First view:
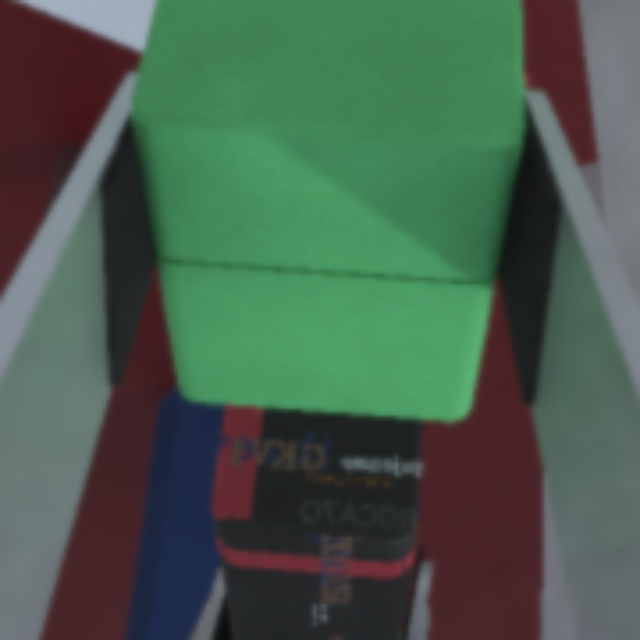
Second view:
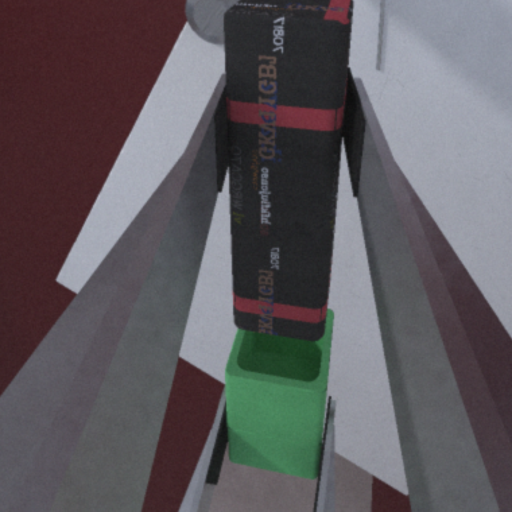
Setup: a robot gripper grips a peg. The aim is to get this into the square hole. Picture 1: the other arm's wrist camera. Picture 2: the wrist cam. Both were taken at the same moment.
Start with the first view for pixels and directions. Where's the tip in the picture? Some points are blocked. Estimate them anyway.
[321, 436]
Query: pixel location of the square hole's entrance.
[333, 290]
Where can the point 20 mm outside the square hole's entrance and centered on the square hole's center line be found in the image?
[332, 366]
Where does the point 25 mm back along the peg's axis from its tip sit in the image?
[321, 507]
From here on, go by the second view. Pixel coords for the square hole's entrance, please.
[283, 339]
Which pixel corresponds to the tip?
[284, 300]
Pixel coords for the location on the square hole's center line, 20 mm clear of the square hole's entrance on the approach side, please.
[284, 301]
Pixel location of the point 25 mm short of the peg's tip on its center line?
[286, 244]
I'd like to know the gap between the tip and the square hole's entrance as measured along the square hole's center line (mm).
28.2
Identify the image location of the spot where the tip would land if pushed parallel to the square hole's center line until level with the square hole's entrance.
[282, 356]
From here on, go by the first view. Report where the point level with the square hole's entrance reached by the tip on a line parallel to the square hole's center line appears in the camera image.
[321, 334]
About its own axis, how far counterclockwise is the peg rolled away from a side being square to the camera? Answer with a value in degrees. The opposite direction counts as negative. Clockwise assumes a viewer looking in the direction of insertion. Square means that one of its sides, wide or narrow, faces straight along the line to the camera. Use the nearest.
5
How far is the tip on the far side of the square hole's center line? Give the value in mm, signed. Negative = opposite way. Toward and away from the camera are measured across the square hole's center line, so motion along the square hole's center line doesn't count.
-7.0
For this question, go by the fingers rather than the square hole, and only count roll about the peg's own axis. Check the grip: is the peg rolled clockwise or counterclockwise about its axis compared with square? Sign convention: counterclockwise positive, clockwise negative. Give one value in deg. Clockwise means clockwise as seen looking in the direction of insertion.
-8
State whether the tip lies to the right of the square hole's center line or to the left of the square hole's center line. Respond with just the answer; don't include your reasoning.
Left
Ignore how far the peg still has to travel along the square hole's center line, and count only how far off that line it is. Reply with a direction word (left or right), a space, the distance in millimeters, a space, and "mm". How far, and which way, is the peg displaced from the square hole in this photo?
left 1.6 mm
